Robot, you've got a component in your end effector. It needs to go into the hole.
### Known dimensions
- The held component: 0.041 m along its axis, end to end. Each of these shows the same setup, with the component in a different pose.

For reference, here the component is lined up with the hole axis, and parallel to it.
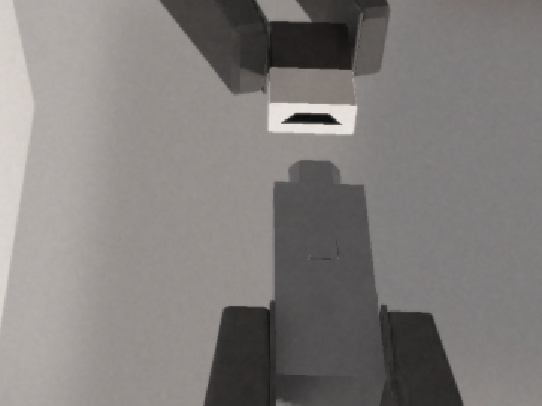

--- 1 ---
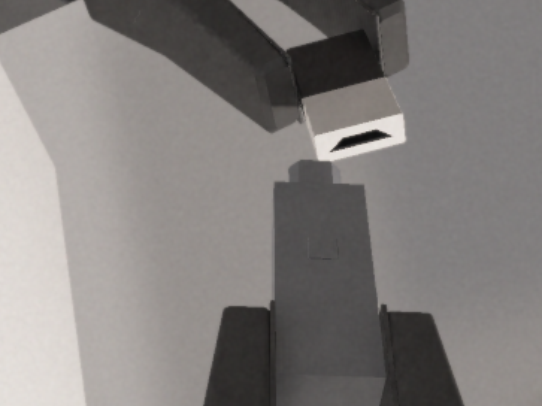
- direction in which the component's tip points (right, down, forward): [0.02, -0.72, 0.69]

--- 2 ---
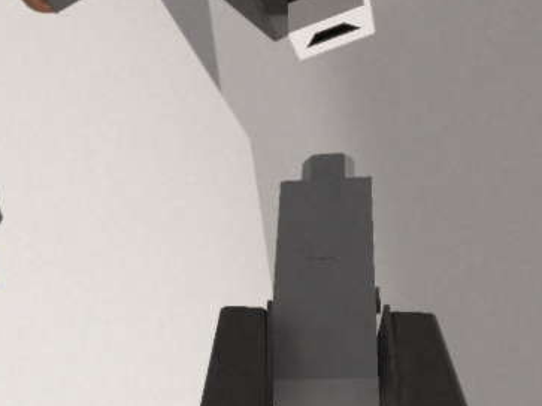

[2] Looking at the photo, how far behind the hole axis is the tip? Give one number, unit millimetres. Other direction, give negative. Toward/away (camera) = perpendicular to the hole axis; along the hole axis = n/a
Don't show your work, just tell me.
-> 2.3

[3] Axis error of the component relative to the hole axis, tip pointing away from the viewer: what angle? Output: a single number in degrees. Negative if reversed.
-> -2
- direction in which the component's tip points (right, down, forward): [0.07, -0.75, 0.66]

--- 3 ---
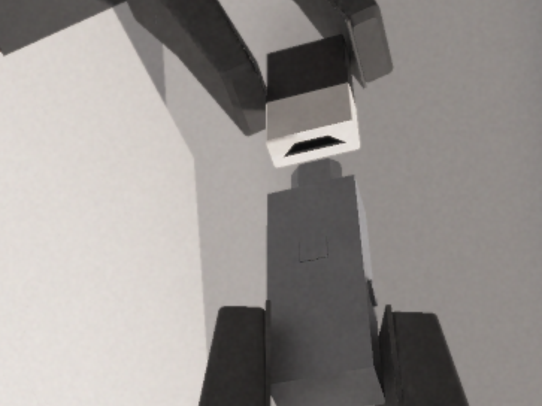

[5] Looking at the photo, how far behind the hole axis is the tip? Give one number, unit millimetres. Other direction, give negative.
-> 0.1

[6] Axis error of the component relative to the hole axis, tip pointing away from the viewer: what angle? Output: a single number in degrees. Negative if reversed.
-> 0
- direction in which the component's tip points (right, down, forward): [0.02, -0.72, 0.69]

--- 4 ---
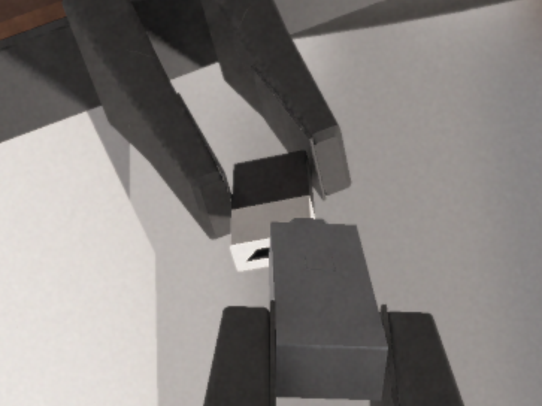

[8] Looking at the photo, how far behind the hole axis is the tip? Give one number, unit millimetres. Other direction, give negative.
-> -5.8

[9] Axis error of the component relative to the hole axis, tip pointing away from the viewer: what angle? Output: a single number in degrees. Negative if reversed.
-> 12
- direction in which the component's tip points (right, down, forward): [0.01, -0.46, 0.89]

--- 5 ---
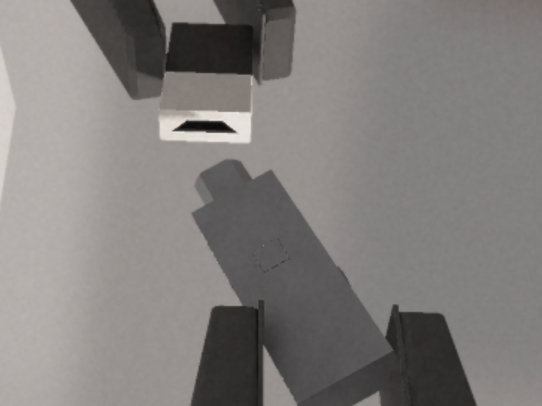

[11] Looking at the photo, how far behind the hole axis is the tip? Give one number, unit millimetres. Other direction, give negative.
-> 2.3

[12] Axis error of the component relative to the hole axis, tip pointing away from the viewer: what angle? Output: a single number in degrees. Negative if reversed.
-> 0
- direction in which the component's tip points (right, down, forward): [-0.40, -0.69, 0.60]

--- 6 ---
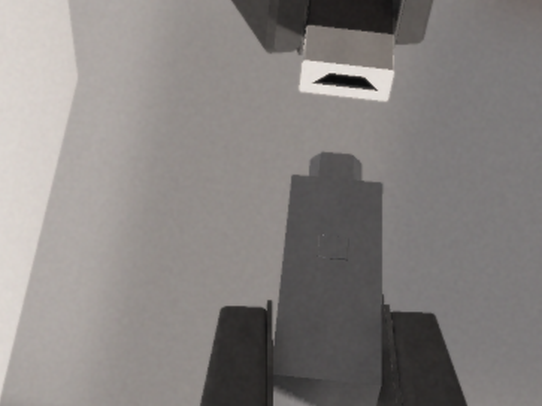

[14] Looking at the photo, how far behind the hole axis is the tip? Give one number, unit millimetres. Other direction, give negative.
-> 6.2

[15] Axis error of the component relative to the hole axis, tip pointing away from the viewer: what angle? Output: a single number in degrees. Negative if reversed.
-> -3
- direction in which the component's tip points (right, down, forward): [0.11, -0.75, 0.65]

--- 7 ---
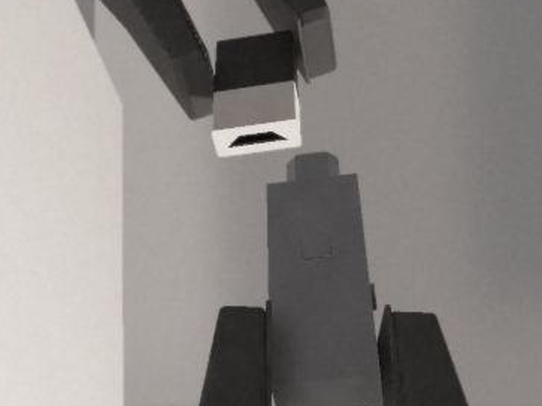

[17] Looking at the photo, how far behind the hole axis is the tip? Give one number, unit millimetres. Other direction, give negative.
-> -4.4

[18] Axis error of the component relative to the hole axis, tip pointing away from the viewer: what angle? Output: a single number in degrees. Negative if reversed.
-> 0
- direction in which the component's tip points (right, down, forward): [0.01, -0.75, 0.66]
